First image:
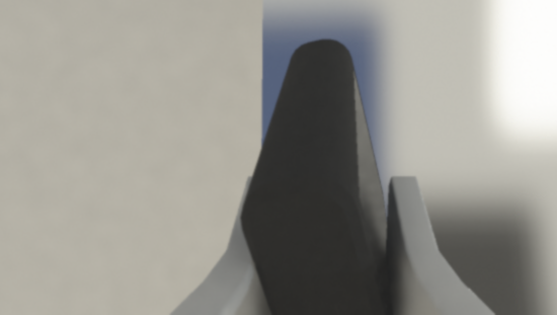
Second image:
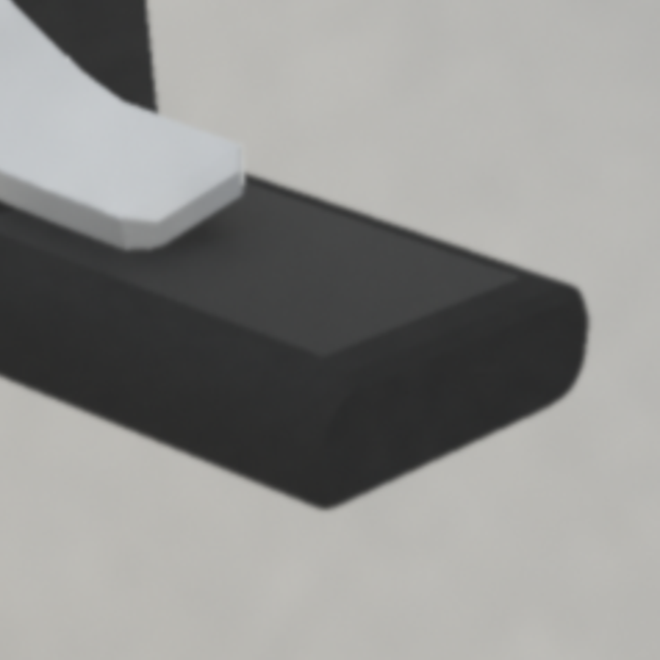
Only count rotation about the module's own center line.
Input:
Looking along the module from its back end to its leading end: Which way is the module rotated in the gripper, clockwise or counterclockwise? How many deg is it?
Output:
13° counterclockwise

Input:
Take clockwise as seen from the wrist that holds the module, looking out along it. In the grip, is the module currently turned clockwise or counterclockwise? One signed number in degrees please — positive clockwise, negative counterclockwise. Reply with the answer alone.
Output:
-13

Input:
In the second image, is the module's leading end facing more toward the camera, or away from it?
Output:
toward

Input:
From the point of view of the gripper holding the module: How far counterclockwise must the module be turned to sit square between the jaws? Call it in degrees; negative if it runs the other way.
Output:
-13
